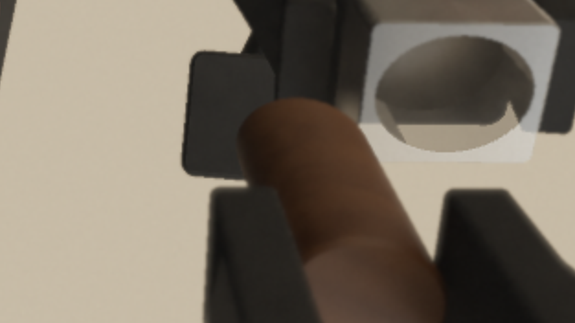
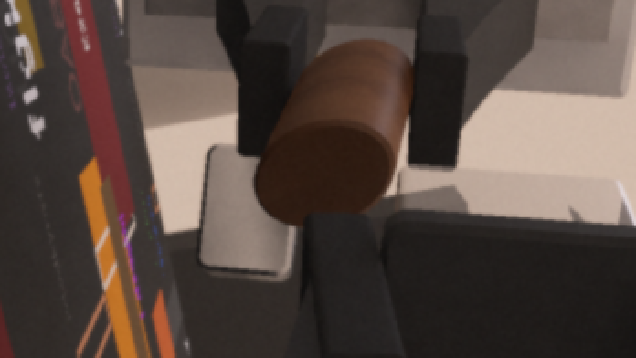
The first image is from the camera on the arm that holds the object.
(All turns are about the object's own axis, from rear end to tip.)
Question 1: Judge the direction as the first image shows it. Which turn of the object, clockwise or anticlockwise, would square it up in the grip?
Anticlockwise
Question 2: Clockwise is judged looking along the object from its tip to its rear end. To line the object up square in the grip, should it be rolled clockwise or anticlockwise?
Clockwise
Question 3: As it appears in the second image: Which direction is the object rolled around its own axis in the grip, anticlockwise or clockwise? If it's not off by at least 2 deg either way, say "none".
Anticlockwise
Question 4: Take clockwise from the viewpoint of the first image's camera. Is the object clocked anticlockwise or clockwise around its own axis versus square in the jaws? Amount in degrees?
Clockwise, 30 deg
